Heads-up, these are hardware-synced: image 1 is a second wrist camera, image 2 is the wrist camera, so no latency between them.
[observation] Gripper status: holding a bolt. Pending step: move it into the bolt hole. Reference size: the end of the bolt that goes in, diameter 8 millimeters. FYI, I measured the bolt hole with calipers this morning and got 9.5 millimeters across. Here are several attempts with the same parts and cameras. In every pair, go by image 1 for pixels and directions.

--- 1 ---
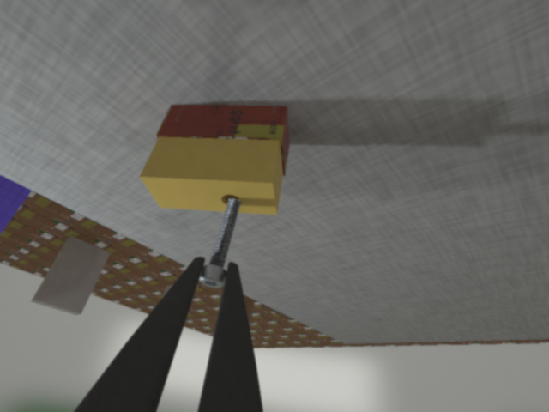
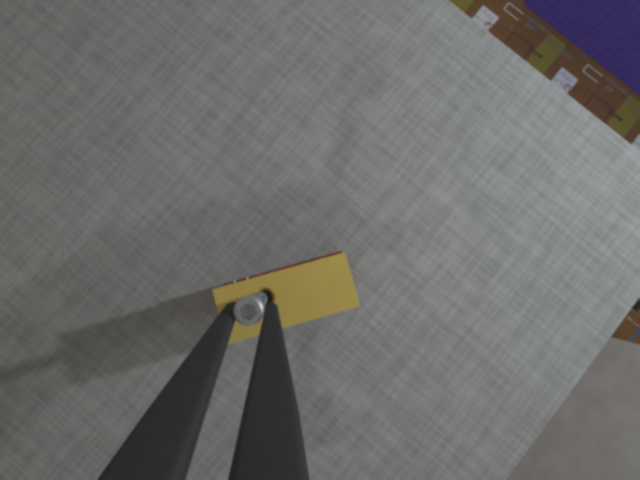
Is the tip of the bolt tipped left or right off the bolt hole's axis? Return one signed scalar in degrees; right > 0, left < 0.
2.0

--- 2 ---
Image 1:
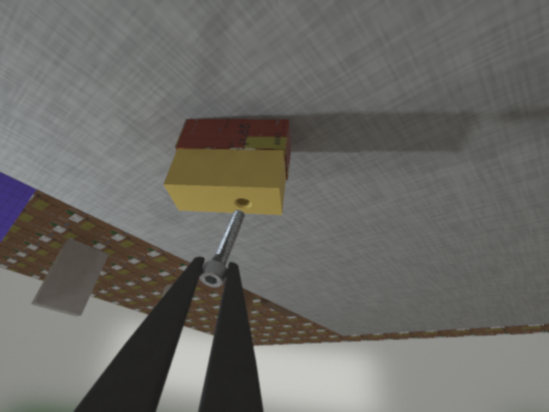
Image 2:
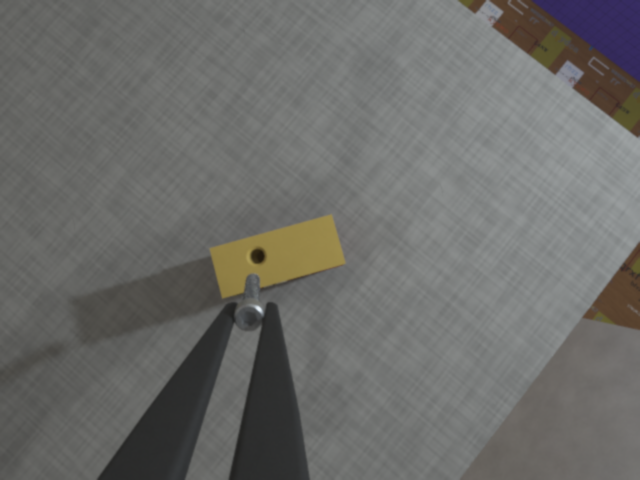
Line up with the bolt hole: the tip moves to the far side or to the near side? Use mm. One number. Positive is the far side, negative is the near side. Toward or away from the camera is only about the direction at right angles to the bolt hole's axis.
13.1
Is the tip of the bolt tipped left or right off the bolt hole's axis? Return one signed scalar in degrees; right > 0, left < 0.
8.1

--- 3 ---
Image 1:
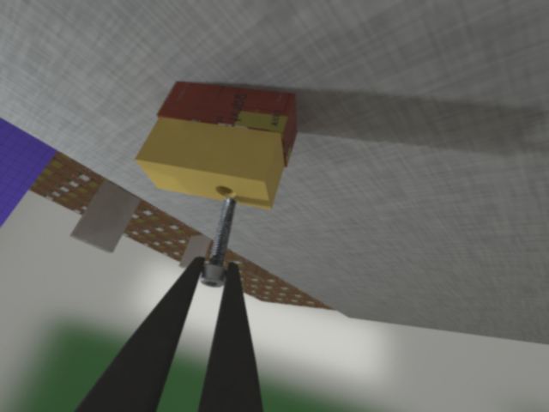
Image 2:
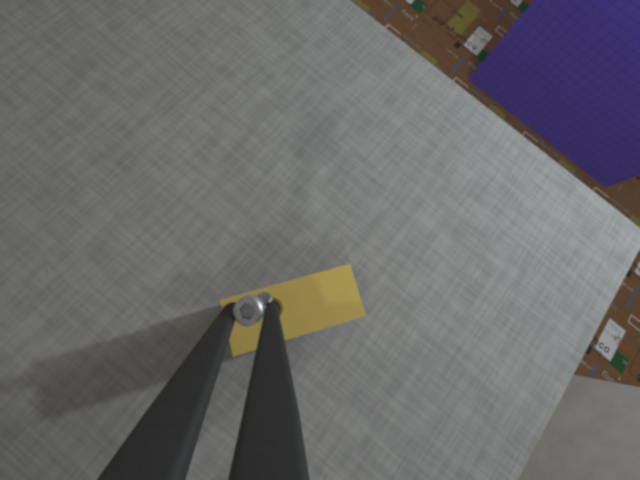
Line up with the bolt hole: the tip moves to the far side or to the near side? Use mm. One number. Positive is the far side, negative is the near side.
-4.8
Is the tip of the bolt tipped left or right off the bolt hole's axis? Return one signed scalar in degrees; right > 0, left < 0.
-6.4

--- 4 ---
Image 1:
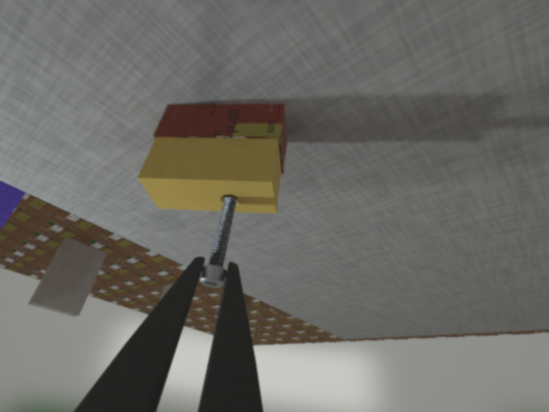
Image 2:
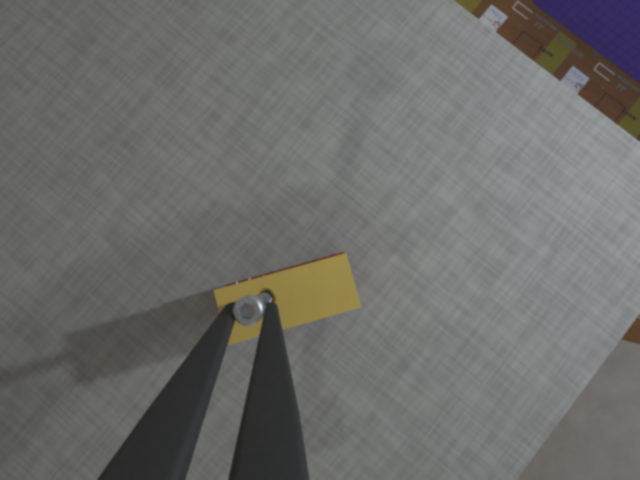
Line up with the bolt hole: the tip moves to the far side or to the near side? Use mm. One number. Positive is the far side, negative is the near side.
0.0
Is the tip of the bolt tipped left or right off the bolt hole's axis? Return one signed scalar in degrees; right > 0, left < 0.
0.0

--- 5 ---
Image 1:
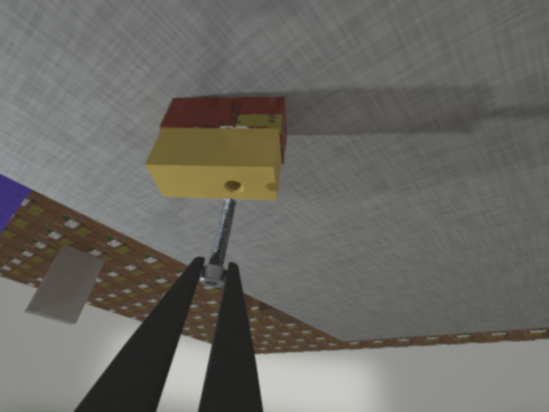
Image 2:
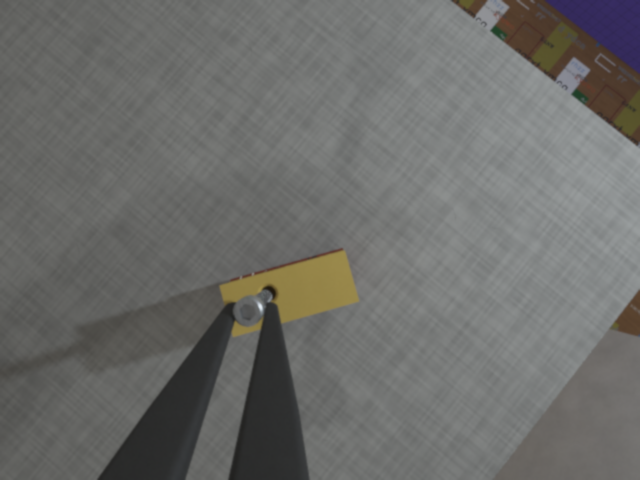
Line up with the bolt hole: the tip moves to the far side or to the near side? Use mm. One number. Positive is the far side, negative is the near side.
0.4
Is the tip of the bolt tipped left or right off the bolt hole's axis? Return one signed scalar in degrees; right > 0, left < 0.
0.0

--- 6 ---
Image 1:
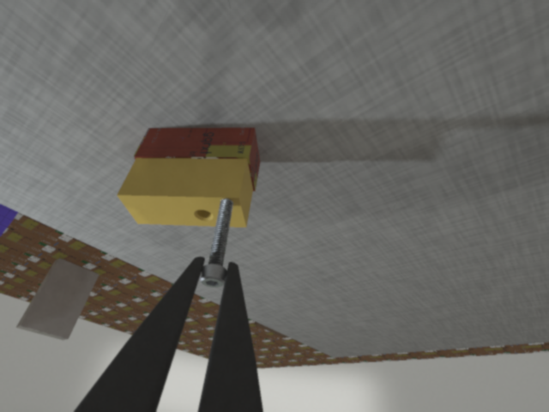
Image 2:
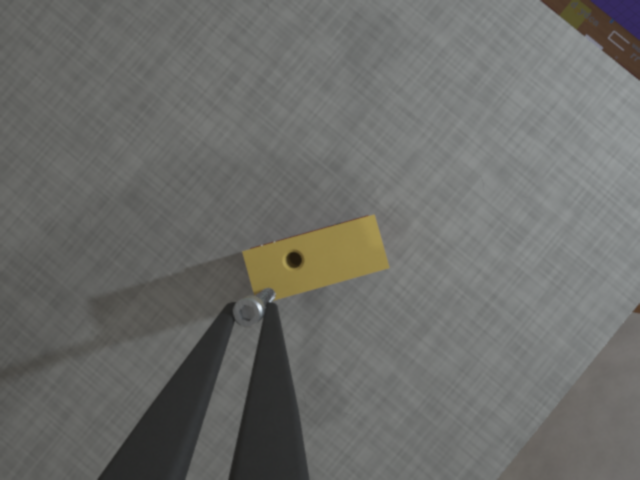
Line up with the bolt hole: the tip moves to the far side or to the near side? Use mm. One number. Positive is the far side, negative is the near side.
20.3
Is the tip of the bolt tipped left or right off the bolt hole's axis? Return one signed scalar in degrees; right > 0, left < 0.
-2.4
